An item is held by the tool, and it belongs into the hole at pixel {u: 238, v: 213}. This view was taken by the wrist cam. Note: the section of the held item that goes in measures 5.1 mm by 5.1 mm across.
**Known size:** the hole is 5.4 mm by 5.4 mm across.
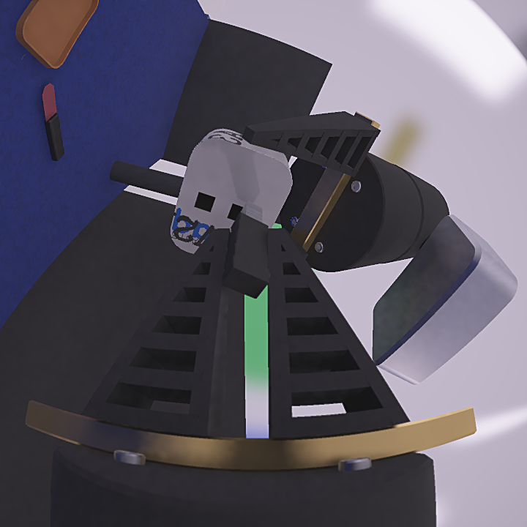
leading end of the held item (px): (250, 210)
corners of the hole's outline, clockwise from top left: (232, 203), (249, 209), (243, 223), (227, 217)
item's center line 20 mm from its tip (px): (247, 247)
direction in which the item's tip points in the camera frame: [0.00, -0.60, 0.80]
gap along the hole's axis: 2.8 mm
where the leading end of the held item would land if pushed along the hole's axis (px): (251, 206)
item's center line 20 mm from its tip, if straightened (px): (247, 247)

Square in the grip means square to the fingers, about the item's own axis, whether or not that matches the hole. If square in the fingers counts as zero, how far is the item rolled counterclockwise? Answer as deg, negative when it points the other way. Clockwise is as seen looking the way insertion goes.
-29

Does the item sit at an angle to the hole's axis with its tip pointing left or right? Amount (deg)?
0°

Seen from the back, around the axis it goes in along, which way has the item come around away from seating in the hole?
Clockwise

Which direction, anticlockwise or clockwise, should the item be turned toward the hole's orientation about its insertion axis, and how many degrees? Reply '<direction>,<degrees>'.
anticlockwise,7

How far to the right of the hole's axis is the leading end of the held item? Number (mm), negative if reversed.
3.8

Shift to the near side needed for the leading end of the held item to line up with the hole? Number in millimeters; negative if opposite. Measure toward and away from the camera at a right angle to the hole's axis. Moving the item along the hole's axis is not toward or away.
-3.0

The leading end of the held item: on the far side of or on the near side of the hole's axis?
near side
